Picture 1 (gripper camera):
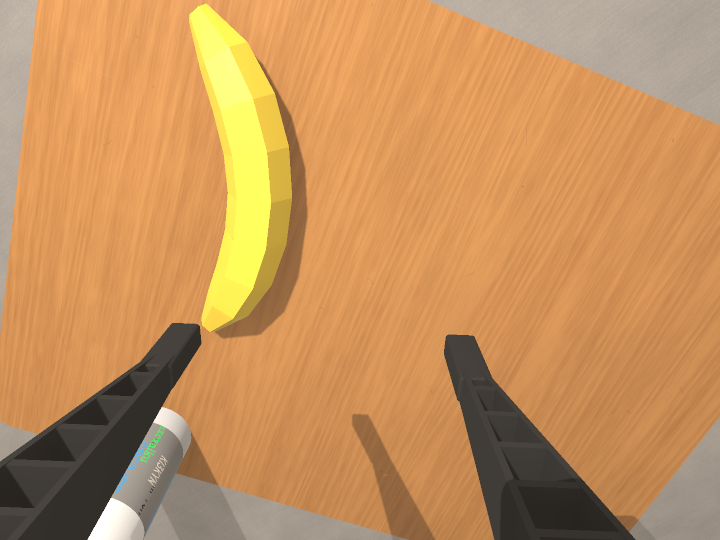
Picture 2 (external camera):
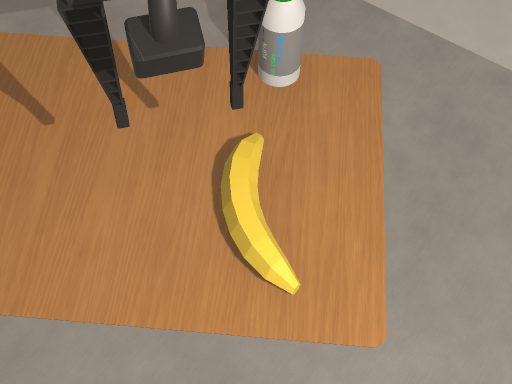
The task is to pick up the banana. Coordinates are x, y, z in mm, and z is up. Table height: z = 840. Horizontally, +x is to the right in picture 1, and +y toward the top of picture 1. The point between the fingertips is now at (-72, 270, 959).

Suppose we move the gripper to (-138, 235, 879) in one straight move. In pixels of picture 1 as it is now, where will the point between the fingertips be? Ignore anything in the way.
(204, 321)

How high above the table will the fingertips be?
39 mm

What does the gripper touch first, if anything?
Nothing

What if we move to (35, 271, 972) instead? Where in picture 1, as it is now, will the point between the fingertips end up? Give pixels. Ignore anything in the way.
(694, 361)

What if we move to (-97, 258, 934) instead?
(262, 333)

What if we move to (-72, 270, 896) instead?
(335, 267)

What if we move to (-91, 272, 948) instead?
(267, 318)
